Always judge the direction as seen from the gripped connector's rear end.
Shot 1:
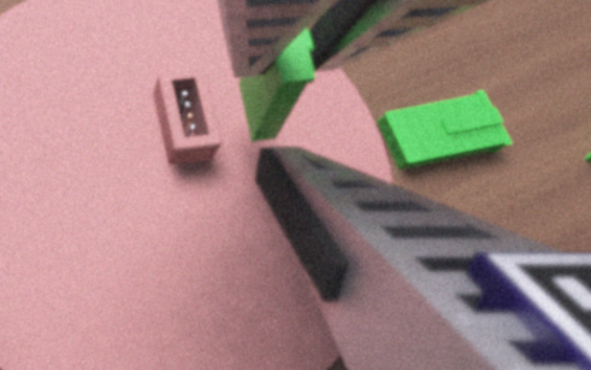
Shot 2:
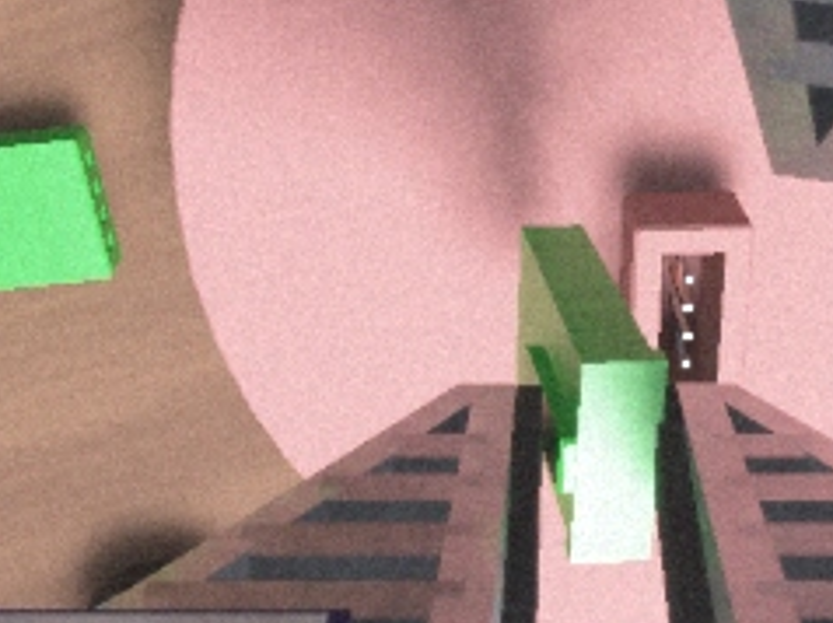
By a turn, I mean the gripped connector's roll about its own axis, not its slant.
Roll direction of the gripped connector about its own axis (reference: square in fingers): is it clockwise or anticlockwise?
Clockwise
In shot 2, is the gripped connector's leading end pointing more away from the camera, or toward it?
Away
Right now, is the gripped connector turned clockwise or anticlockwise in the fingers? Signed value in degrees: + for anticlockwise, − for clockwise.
-3
